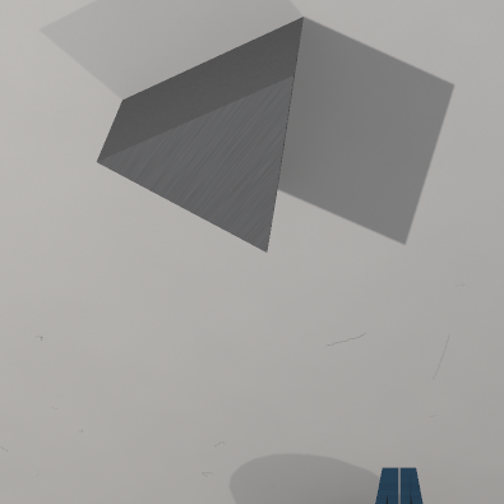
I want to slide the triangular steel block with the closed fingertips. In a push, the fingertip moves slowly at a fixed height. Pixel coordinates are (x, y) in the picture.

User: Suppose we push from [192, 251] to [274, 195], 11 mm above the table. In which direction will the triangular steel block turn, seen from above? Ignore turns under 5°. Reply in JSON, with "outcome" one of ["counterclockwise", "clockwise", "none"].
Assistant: {"outcome": "counterclockwise"}
